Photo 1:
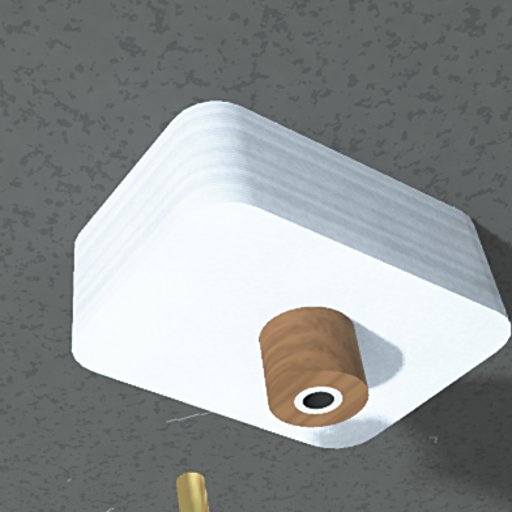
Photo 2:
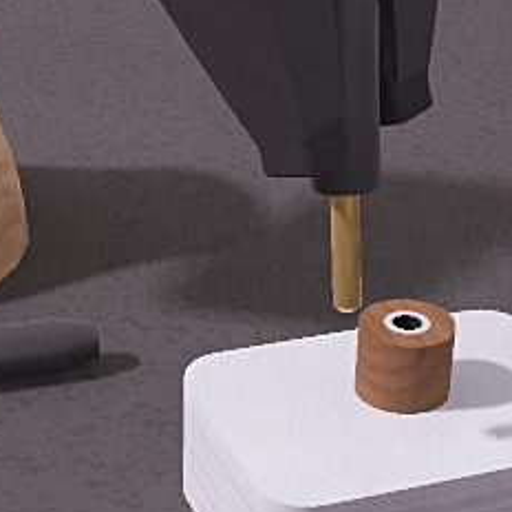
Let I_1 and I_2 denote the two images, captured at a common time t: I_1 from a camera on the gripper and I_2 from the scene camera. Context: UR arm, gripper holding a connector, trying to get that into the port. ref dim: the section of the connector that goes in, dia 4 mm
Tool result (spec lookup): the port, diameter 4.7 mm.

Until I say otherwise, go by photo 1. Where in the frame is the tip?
(189, 477)
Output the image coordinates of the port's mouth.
(318, 400)
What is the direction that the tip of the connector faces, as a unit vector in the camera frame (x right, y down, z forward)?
[-0.05, -0.61, 0.79]
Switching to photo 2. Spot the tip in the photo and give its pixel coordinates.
(347, 308)
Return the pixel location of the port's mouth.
(407, 322)
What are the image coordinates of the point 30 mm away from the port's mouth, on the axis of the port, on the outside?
(423, 138)
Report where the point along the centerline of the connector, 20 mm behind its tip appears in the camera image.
(344, 170)
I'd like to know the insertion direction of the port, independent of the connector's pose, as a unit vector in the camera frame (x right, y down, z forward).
[-0.03, 0.86, 0.50]
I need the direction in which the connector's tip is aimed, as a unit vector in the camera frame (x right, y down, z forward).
[0.05, 0.91, 0.40]
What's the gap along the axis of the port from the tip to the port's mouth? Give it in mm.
11.3 mm
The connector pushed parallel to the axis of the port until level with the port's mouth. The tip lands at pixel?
(343, 377)
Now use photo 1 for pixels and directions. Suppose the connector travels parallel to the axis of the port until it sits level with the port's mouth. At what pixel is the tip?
(185, 408)
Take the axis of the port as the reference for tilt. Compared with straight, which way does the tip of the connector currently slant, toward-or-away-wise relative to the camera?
Away from the camera
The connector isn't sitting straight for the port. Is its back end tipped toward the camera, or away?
Toward
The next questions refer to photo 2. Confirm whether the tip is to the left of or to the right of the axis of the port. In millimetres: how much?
8.8 mm left
